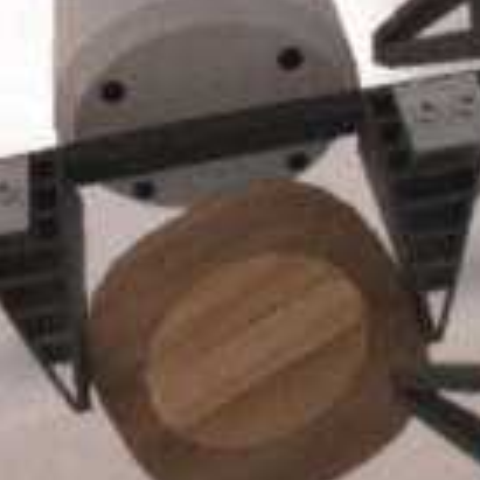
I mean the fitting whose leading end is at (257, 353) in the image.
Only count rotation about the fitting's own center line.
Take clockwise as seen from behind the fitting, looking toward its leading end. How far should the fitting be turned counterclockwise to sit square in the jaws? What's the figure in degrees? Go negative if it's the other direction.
20
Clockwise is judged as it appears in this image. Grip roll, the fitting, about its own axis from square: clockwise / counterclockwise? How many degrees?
20° counterclockwise
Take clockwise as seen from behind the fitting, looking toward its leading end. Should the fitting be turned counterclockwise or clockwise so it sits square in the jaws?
Counterclockwise
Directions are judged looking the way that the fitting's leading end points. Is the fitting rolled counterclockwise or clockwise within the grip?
Clockwise
